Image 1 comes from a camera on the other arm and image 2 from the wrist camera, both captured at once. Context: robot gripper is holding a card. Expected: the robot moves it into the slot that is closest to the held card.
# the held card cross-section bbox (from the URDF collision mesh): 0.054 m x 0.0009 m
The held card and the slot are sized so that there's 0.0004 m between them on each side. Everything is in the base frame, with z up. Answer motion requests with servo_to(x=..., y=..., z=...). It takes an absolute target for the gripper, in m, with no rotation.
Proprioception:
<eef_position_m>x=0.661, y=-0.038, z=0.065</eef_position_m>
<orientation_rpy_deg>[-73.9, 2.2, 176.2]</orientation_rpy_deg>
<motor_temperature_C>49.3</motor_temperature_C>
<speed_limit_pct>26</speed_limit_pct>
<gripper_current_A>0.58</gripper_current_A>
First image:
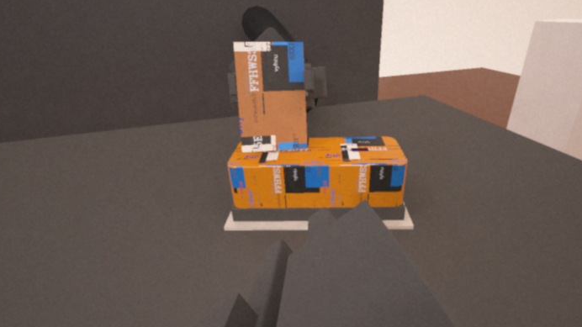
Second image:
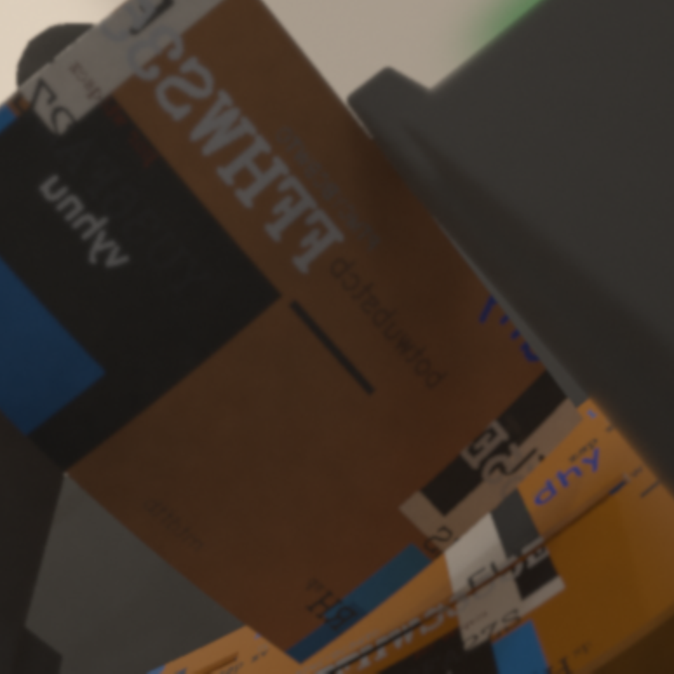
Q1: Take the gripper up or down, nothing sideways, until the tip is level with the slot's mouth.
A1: servo_to(x=0.661, y=-0.038, z=0.061)
